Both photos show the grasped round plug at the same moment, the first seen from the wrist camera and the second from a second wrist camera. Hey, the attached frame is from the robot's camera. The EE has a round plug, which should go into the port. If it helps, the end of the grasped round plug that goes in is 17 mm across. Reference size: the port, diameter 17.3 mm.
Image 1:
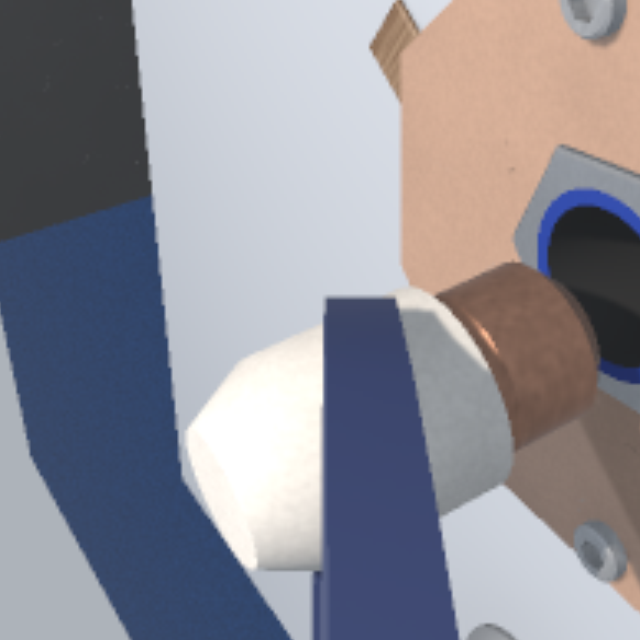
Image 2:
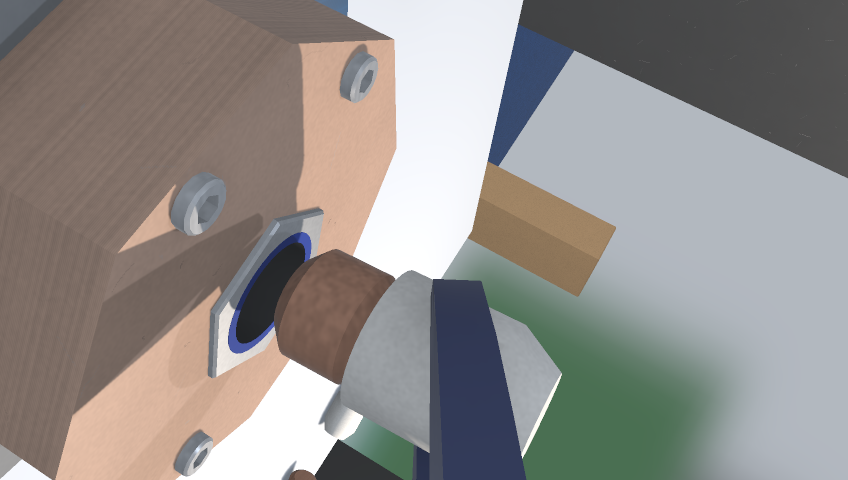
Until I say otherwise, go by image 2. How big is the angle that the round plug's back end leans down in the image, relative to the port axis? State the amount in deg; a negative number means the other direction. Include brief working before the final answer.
Tip at [298, 295]
30 mm back along its center line: [483, 391]
If it were straight, that would be at [479, 400]
The difference has a component of 9.7 px up in the image
At about 7.43 px/mm, that's 9.7 / 7.43 = 1.3 mm
Its back end leans asin(1.3 / 30) = 2° that way, so its tip points down in the image
=> -2

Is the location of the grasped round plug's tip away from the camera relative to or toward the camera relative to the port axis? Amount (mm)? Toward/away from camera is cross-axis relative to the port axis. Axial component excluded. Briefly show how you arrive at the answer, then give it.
Image 2: tip at [298, 295], port at [271, 293]
Image 1: tip at [559, 330], port at [605, 287]
Let g be the gap along the axis, d the offset away from image 2's camera, and s the offset downward in image 2
s ≈ -1.7 mm
In image 2 it looks 3.4 mm out along the axis: 0.95 g + 0.33 d = 3.4
In image 1 it looks 2.2 mm across the axis (down is positive): -0.86 d + 0.52 s = 2.2
Solving: g = 4.8 mm, d = -3.6 mm
=> Toward, 3.6 mm

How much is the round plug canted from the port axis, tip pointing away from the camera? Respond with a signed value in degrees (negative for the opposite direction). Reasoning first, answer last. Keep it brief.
If it were straight, the round plug would be seen about 73° from end-on
It's seen about 68° from end-on
Its back end leans 73 - 68 = 5° toward the camera, so its tip points away from the camera
=> 5

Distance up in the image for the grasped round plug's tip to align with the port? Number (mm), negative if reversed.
-1.7
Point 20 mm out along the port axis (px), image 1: [443, 355]
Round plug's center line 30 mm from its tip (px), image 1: [301, 458]
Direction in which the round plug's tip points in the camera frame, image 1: [0.86, -0.36, 0.36]
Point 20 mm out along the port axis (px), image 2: [385, 359]
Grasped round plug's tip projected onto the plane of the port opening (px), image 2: [270, 278]
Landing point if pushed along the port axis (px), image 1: [596, 314]
